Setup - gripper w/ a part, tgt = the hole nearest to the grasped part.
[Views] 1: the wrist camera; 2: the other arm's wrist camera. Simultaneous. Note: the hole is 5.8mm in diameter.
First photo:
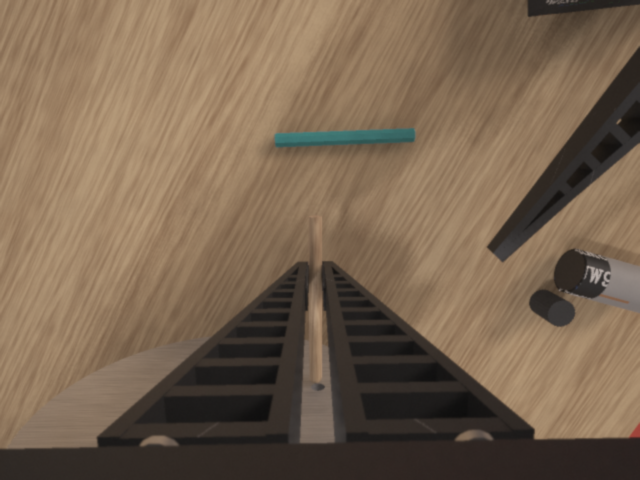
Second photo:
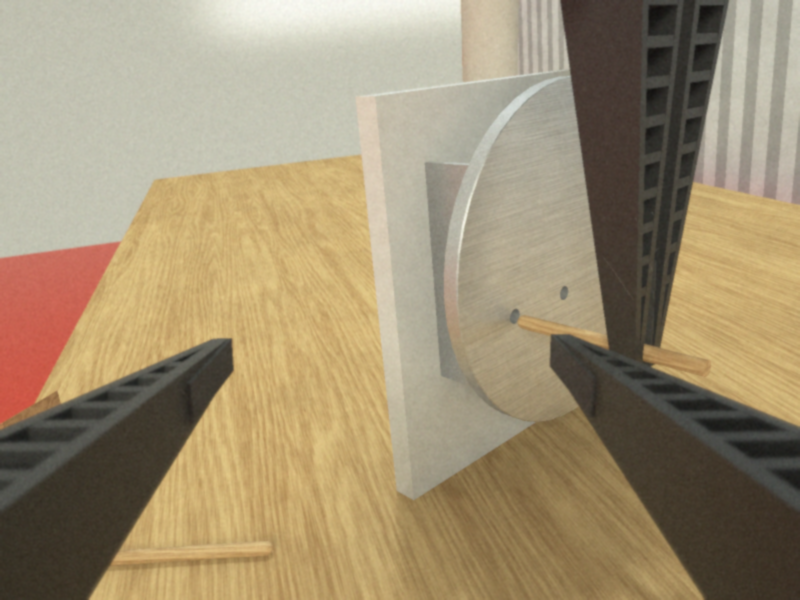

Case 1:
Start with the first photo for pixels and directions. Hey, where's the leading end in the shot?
(315, 382)

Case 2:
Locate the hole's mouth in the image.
(318, 386)

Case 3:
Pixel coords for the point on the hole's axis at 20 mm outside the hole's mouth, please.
(317, 342)

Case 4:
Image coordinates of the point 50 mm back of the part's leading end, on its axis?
(315, 267)

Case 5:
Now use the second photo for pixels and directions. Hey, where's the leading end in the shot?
(518, 320)

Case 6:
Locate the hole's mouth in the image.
(514, 316)

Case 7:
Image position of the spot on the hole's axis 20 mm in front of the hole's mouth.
(560, 327)

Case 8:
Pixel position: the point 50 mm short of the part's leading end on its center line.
(643, 352)

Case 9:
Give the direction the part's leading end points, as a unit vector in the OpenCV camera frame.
[-0.68, -0.18, 0.71]

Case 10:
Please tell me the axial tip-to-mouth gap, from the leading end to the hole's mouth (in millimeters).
1.1 mm

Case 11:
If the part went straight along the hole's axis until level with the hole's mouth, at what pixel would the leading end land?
(516, 320)

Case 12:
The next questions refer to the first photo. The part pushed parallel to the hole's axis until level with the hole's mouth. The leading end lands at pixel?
(315, 384)

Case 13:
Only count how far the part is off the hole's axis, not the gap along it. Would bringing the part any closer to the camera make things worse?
No

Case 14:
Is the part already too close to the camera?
No
